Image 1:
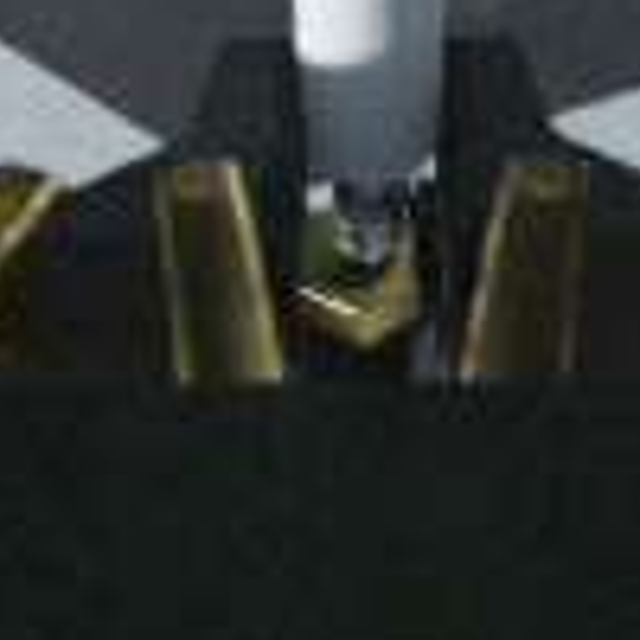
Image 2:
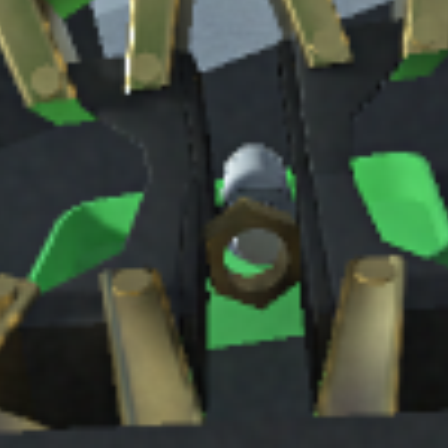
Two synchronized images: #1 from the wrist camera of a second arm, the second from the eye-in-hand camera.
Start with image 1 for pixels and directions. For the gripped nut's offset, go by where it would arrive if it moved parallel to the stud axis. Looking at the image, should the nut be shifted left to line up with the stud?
No

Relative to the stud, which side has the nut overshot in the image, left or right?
Left

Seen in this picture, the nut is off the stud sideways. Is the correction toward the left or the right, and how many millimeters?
Toward the right, 2 mm

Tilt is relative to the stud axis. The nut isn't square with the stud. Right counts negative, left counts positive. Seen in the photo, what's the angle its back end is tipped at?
-7°

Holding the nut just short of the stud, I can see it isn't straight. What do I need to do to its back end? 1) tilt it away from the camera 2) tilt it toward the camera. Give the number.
2

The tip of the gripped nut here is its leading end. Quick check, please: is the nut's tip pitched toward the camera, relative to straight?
Yes
